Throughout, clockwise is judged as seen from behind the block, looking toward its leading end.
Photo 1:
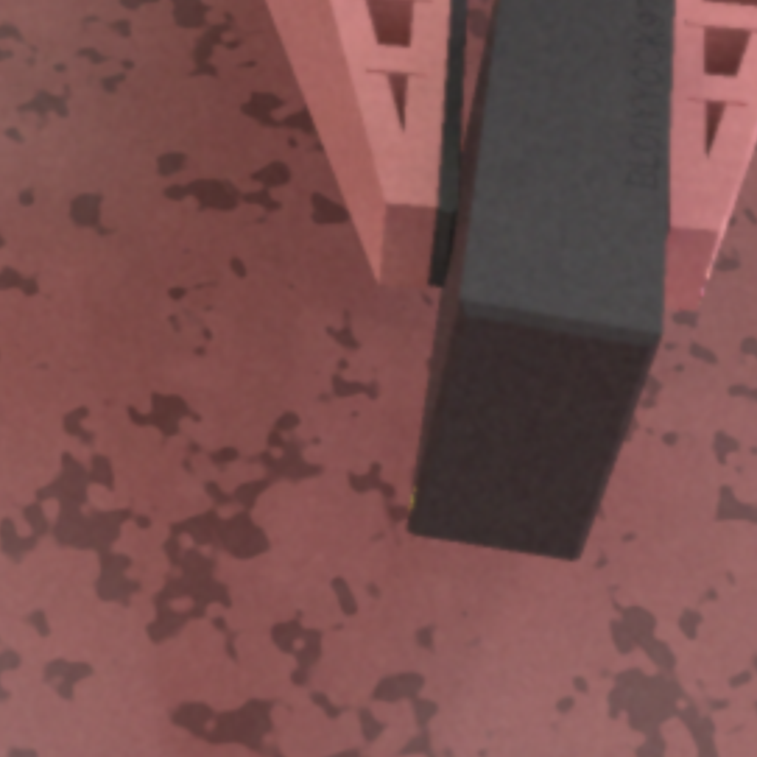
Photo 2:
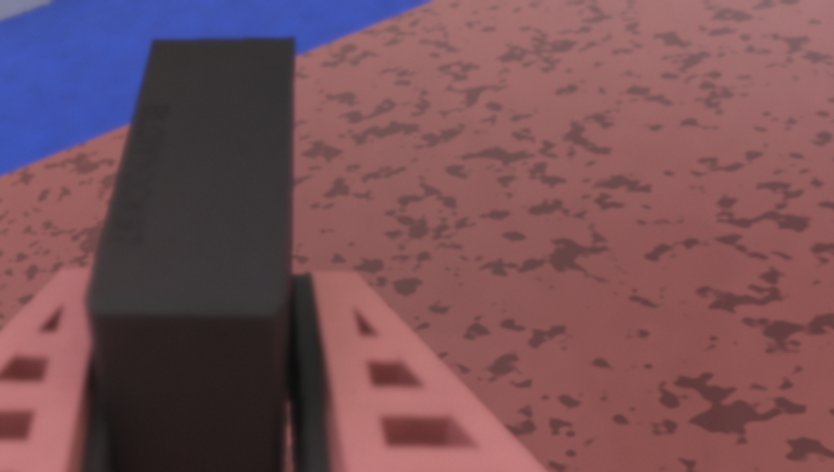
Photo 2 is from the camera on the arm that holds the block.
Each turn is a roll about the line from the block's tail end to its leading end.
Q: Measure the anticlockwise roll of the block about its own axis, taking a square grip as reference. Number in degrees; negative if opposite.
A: 3

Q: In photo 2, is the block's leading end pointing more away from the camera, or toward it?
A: away
